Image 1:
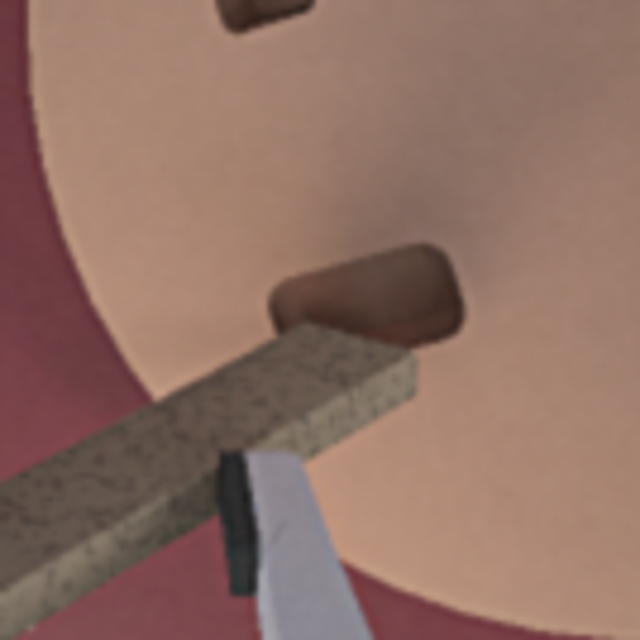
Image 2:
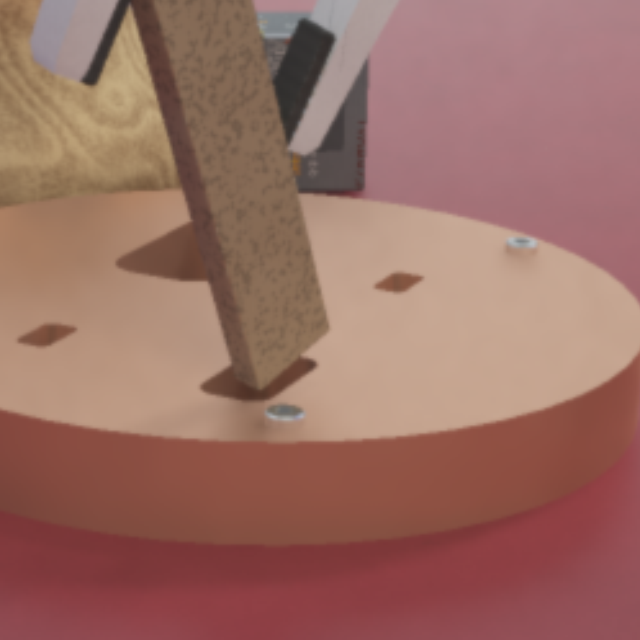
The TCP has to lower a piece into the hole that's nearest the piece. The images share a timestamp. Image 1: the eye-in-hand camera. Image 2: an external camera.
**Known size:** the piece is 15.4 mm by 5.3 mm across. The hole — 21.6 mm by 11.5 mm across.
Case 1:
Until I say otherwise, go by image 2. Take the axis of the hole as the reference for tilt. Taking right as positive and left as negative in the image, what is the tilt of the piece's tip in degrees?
12°

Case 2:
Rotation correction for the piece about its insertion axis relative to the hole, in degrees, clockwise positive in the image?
-20

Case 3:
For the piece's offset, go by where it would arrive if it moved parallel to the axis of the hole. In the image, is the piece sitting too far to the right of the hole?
Yes

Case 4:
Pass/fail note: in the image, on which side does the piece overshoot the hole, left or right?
Right

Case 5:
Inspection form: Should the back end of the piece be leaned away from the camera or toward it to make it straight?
The back end should be leaned 22° away from the camera.

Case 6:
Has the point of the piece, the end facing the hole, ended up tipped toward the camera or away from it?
Away from it

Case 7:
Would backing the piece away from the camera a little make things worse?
No

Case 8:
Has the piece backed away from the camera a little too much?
No

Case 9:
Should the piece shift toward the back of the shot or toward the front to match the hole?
Toward the back
